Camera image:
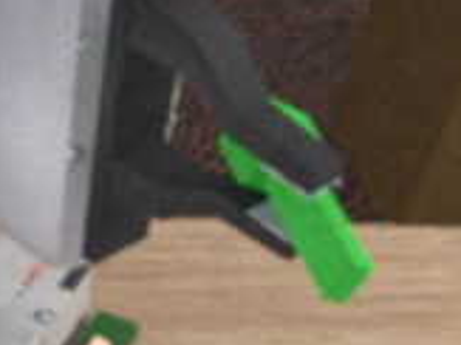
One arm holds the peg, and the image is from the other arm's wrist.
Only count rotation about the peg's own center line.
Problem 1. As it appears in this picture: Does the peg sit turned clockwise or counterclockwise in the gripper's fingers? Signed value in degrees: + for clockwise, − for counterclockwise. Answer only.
21
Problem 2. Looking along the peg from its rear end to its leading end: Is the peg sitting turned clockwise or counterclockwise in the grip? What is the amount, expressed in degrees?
counterclockwise, 21 degrees
